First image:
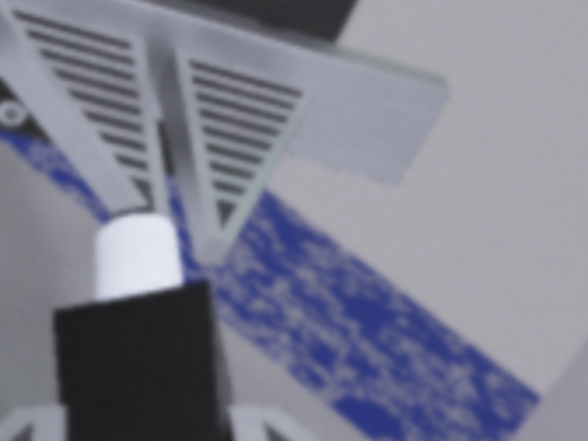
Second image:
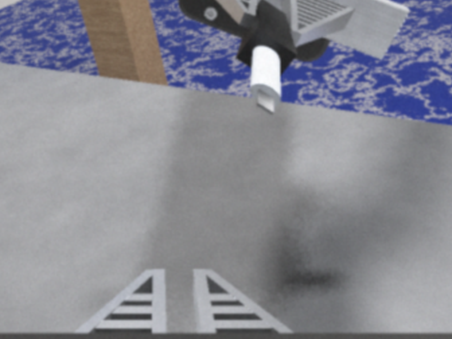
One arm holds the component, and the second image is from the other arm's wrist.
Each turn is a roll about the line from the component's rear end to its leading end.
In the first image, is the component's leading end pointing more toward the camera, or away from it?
away
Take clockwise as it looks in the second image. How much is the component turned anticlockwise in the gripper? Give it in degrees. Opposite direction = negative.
-12
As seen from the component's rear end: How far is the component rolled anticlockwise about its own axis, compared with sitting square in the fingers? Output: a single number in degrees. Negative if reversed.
12
